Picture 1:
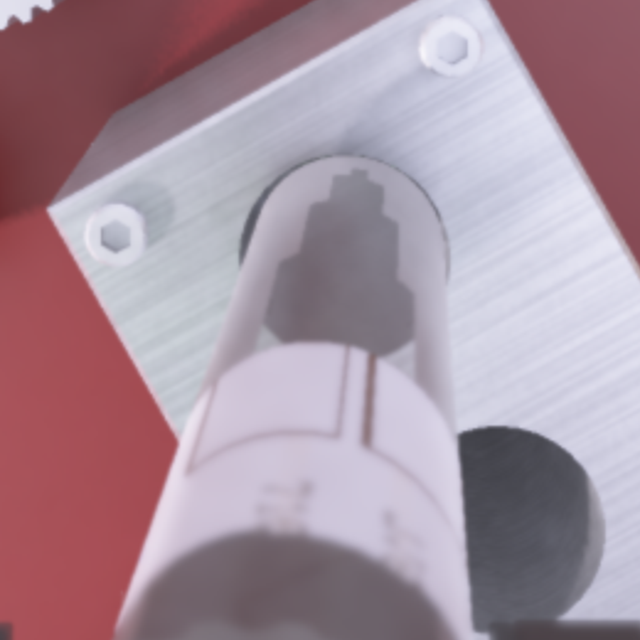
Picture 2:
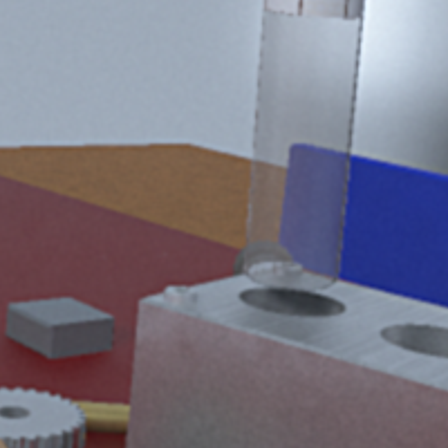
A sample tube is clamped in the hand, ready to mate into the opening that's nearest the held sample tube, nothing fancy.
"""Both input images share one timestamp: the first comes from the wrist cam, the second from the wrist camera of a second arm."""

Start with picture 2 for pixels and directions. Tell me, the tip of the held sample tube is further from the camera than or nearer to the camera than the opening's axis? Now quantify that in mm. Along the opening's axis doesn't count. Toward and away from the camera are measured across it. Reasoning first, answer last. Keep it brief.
Picture 2: tip at (290, 278), opening at (292, 301)
Picture 1: tip at (348, 246), opening at (344, 259)
Let g be the gap along the axis, d the offset away from picture 2's camera, and s the offset to the right in picture 2
s ≈ -0.9 mm
In picture 2 it looks 4.6 mm out along the axis: 0.97 g + 0.24 d = 4.6
In picture 1 it looks -1.2 mm out along the axis: 0.27 g - 0.79 d + 0.55 s = -1.2
Solving: g = 4.2 mm, d = 2.3 mm
Answer: further, 2.3 mm

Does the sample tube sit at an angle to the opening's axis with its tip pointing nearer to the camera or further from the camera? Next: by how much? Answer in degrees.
further, 4 degrees

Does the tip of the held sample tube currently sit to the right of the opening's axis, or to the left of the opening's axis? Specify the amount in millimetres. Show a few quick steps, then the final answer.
Tip at (290, 278), opening at (292, 301)
Gap along the axis ≈ 4.1 mm
Pushed straight in, it lands at (288, 298)
Its miss has a component of 4.7 px to the left
Scale that way ≈ 5.01 px/mm
Offset = 4.7 / 5.01 = 0.9 mm
Answer: left, 0.9 mm

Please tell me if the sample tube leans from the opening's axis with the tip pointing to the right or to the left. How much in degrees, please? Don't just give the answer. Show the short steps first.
Tip at (290, 278)
50 mm back along its center line: (312, 22)
If it were straight, that would be at (322, 22)
The difference has a component of 9.9 px to the left
At about 5.32 px/mm, that's 9.9 / 5.32 = 1.9 mm
Its tail end leans asin(1.9 / 50) = 2° that way, so its tip points to the right
Answer: right, 2 degrees

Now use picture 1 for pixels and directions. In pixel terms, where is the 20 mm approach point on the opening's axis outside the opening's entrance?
(349, 320)

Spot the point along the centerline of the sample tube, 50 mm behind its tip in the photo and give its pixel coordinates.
(319, 469)

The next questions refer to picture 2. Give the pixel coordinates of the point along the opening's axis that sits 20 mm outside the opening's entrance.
(305, 202)

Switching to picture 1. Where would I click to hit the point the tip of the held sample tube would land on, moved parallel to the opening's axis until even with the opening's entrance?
(347, 235)

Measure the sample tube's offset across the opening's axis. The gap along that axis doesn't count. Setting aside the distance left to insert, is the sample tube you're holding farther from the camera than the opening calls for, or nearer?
Nearer
